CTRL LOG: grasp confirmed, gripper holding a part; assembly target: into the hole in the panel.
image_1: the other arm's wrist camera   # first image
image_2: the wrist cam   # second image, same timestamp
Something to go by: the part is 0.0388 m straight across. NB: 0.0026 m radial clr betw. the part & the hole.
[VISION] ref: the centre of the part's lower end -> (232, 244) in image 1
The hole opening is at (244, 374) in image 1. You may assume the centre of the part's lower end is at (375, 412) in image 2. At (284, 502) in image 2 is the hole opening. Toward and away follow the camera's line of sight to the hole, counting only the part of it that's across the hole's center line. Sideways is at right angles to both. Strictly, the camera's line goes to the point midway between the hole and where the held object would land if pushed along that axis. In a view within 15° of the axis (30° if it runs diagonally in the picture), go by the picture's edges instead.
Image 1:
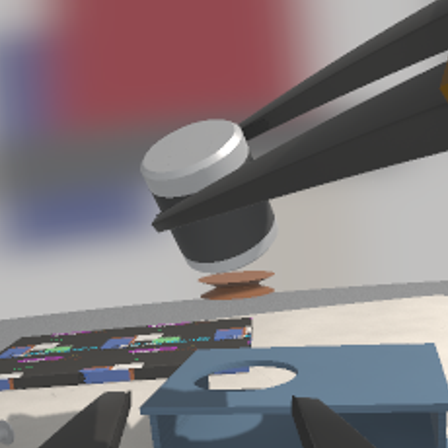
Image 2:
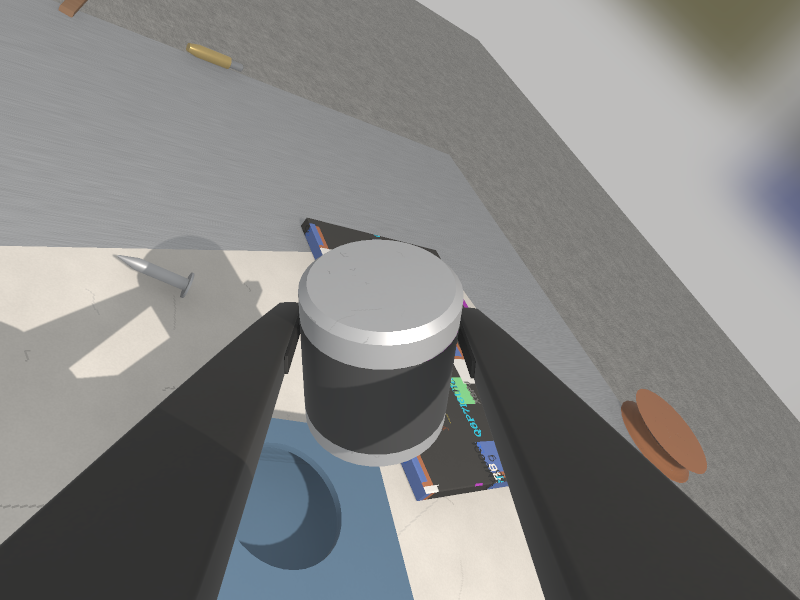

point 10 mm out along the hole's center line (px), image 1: (242, 351)
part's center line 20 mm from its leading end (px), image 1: (214, 203)
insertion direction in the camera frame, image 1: [0.09, 0.95, 0.30]
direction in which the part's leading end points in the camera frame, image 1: [0.33, 0.63, 0.70]
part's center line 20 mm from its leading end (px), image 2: (377, 362)
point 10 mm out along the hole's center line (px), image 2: (300, 487)
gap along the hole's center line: 54.2 mm
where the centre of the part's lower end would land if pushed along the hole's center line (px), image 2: (280, 502)
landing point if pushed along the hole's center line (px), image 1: (244, 375)
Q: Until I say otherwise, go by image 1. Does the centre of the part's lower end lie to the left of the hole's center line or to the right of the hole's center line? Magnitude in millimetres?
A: 0.2 mm left
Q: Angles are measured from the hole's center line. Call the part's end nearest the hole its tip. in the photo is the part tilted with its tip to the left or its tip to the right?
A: right
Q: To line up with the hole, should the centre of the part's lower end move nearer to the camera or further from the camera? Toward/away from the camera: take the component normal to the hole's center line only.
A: further
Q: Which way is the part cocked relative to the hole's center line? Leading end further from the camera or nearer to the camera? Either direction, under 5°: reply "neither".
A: further
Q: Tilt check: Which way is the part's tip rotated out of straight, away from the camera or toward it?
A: The tip is rotated 29.3° away from the camera.
